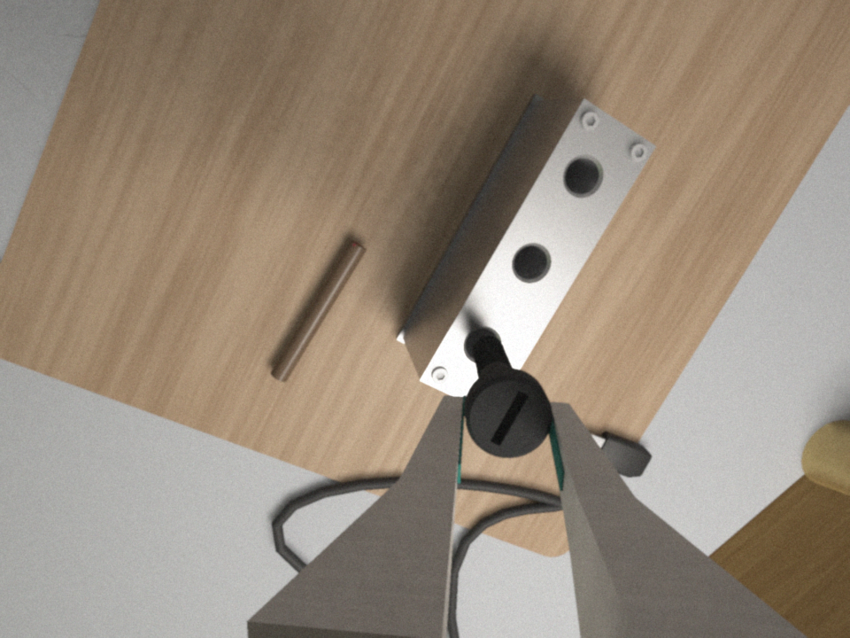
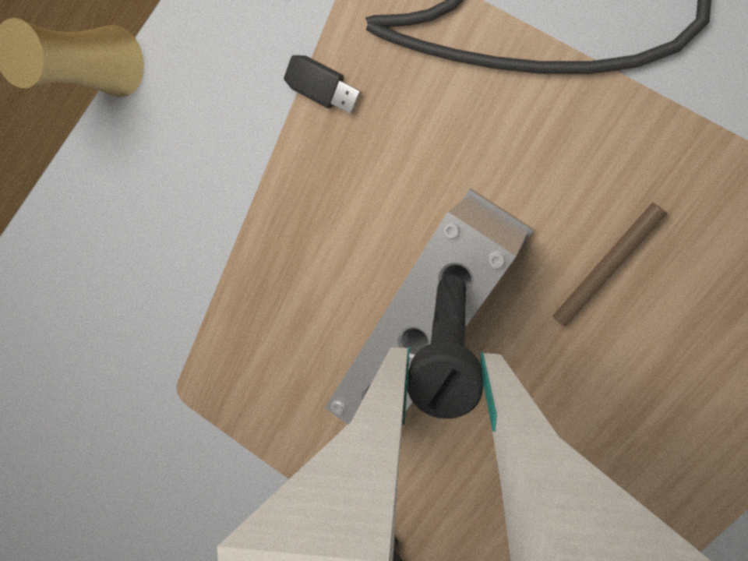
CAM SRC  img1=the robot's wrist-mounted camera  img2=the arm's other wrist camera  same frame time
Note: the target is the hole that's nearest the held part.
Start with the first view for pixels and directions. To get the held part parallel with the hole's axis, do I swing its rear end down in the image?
yes
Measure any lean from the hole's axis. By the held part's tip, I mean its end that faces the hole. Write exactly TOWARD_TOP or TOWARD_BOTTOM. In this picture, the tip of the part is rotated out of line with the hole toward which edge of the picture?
TOWARD_BOTTOM
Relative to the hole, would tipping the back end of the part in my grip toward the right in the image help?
Yes
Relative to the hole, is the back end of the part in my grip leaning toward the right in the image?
No
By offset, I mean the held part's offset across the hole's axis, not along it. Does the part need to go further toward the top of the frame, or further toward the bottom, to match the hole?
Further toward the bottom
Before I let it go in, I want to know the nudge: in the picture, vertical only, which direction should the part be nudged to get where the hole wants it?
Down
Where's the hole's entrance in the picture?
[482, 345]
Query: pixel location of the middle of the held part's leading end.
[488, 350]
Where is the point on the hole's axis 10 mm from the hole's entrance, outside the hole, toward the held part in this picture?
[489, 354]
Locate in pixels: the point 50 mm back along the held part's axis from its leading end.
[500, 390]
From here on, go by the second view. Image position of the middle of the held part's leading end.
[451, 287]
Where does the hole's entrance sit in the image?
[455, 280]
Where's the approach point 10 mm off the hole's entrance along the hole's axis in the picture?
[450, 286]
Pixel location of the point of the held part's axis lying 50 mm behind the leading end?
[447, 348]
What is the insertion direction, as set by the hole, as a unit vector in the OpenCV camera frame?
[0.34, -0.27, 0.90]
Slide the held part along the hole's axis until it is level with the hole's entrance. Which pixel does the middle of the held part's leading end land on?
[455, 282]
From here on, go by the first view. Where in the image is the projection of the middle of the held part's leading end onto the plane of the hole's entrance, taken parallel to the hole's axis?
[482, 343]
